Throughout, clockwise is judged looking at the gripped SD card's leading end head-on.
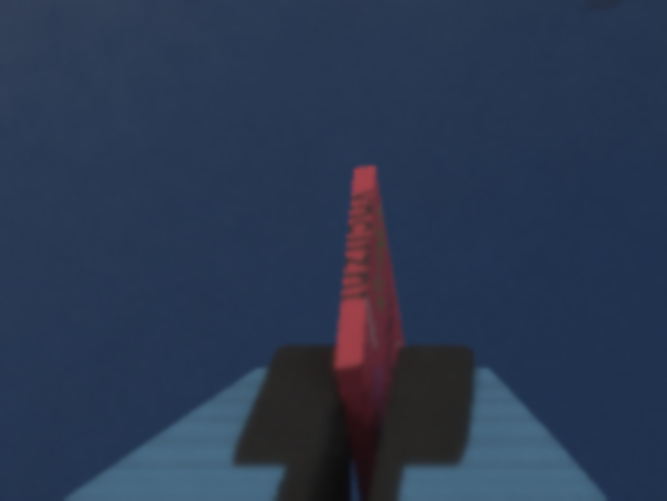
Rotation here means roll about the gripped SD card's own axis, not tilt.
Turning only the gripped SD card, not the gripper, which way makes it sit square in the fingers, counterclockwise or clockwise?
Counterclockwise
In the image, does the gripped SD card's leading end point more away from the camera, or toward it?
Away
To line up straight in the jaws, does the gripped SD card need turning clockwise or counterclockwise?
Counterclockwise
